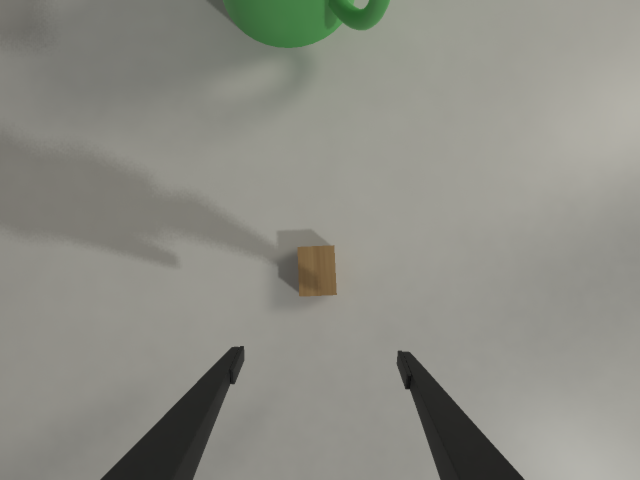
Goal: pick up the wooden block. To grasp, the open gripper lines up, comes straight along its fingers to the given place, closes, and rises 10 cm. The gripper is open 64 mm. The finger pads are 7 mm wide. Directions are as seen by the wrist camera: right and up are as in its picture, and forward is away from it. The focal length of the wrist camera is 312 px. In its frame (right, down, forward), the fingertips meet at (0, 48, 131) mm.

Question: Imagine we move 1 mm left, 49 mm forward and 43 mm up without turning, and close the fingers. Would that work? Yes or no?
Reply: Yes

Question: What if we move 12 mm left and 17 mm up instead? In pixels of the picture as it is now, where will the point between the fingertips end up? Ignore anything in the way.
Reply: (290, 315)

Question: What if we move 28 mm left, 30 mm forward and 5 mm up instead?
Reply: (266, 323)
